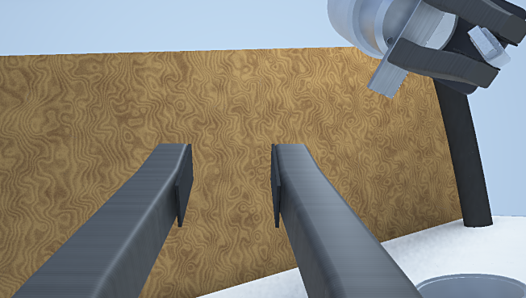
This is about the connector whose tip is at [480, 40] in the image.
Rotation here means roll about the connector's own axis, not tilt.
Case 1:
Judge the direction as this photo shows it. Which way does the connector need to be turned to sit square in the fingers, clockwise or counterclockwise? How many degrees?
Counterclockwise, 26°
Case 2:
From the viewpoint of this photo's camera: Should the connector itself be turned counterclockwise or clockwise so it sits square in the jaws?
Counterclockwise
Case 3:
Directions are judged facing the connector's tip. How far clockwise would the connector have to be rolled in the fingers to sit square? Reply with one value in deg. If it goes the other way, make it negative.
-26
